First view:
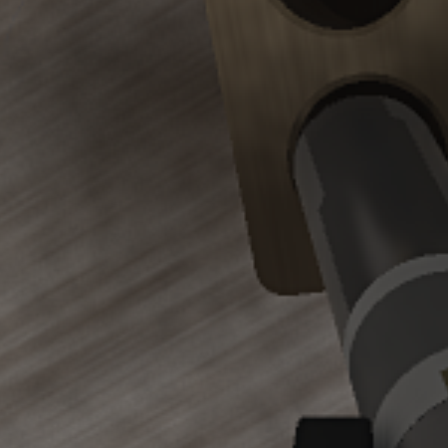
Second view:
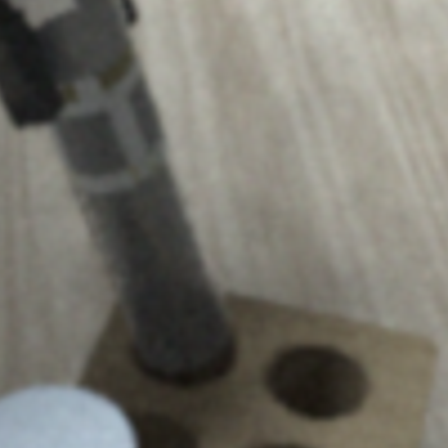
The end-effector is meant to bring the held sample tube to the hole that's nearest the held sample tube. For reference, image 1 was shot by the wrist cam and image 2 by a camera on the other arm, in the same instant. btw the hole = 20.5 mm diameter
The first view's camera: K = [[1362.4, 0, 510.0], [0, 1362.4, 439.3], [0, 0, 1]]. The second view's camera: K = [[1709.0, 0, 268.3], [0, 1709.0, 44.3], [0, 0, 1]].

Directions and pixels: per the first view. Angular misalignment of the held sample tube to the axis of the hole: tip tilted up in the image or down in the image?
Up
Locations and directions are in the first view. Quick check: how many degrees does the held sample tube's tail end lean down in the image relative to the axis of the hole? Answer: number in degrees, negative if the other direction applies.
13
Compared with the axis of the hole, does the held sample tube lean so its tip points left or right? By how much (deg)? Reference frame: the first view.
Left, 12°
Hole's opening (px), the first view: (371, 159)
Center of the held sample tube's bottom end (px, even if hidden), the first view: (365, 163)
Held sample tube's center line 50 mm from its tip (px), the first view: (434, 331)
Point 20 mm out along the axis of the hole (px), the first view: (358, 178)
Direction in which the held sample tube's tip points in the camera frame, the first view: [-0.23, -0.51, 0.83]
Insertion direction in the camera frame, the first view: [-0.02, -0.31, 0.95]
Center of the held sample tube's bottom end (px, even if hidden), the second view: (185, 334)
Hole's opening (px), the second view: (184, 346)
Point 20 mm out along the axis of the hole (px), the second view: (190, 272)
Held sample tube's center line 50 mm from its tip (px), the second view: (118, 161)
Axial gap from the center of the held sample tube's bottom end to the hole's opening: 3 mm
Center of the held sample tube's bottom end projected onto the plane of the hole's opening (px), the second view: (184, 344)
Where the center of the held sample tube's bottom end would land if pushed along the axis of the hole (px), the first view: (367, 161)
